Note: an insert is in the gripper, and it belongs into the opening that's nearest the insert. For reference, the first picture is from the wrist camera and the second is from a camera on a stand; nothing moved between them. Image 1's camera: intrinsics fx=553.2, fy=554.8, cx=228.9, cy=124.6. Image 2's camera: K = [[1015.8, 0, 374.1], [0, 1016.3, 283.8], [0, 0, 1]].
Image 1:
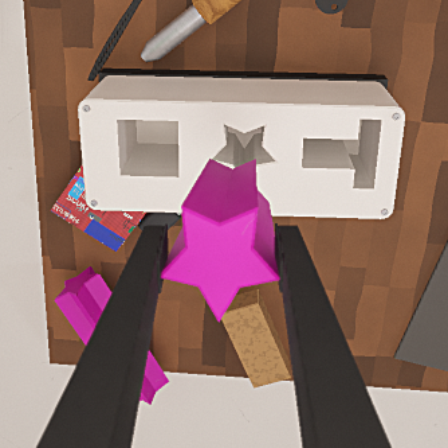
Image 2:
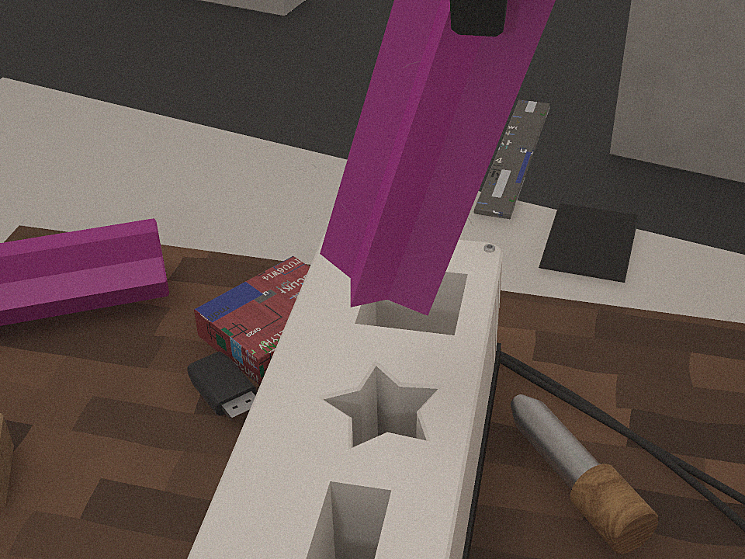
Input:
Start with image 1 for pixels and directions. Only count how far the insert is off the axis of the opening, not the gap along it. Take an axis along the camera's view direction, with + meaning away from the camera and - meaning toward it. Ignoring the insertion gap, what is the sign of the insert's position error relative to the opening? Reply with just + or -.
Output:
+
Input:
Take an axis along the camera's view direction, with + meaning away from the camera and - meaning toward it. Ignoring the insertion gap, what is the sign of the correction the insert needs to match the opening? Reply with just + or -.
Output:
-
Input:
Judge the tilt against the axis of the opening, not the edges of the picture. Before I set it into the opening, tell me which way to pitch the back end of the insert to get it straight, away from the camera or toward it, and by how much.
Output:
Away from the camera by 16°
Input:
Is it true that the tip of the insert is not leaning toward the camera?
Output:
Yes
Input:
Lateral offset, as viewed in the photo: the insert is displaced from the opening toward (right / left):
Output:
Left
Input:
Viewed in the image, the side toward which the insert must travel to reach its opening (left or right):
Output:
Right
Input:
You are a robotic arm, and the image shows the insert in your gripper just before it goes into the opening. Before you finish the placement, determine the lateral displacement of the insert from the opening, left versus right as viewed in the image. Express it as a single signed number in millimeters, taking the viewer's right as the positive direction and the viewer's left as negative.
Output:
-4.9 mm
